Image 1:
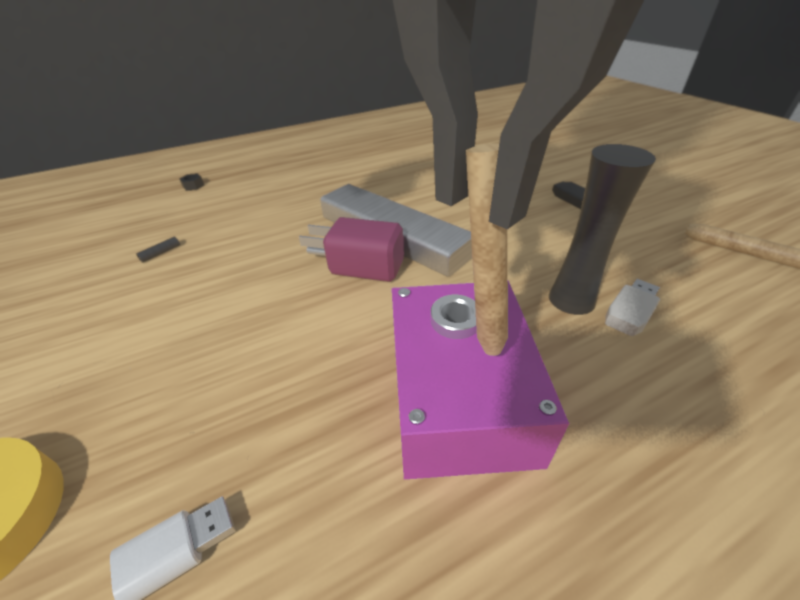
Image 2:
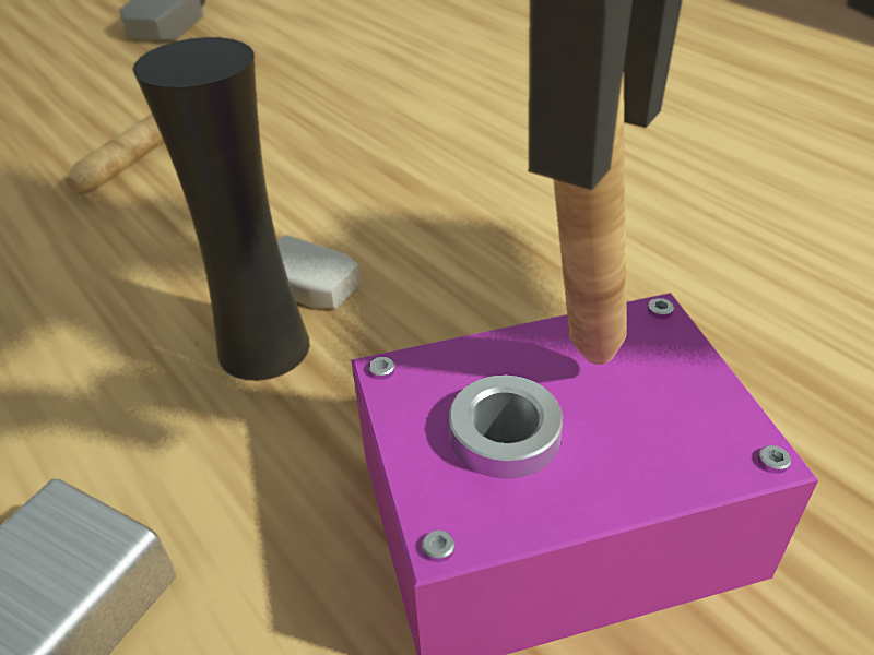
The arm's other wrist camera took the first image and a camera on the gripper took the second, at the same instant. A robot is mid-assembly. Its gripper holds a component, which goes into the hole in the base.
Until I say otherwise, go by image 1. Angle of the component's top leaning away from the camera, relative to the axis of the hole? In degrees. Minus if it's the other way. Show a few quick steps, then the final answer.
If it were straight, the component would be seen about 42° from end-on
It's seen about 51° from end-on
Its top leans 51 - 42 = 9° further from the camera, so its lower end points nearer to the camera
=> 9
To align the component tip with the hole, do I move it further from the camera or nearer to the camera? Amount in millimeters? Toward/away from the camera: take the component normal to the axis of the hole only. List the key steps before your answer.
Image 1: lower end at [492, 350], hole at [456, 310]
Image 2: lower end at [598, 351], hole at [505, 414]
Let g be the gap along the axis, d the offset away from image 1's camera, and s the offset to the right in image 1
s ≈ 15.4 mm
In image 1 it looks -12.9 mm out along the axis: 0.73 g + 0.68 d - 0.05 s = -12.9
In image 2 it looks 17.6 mm across the axis (right is positive): -1.0 d - 0.07 s = 17.6
Solving: g = 0.8 mm, d = -18.7 mm
=> 18.7 mm further
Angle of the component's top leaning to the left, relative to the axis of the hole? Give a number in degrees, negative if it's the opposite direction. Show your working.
Lower end at [492, 350]
50 mm back along its center line: [488, 217]
If it were straight, that would be at [516, 230]
The difference has a component of 28.4 px to the left
At about 3.61 px/mm, that's 28.4 / 3.61 = 7.9 mm
Its top leans asin(7.9 / 50) = 9° that way, so its lower end points to the right
=> 9
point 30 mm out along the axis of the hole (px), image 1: [462, 249]
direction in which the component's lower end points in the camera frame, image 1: [0.15, 0.85, 0.51]
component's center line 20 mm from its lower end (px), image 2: [594, 284]
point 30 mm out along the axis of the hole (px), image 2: [510, 286]
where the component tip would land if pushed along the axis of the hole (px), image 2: [598, 354]
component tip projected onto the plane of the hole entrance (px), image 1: [492, 351]
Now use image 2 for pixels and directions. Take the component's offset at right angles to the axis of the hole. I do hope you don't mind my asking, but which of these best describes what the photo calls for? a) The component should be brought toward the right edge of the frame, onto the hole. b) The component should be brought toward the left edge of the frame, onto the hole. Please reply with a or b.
b
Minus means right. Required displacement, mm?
16.2 mm
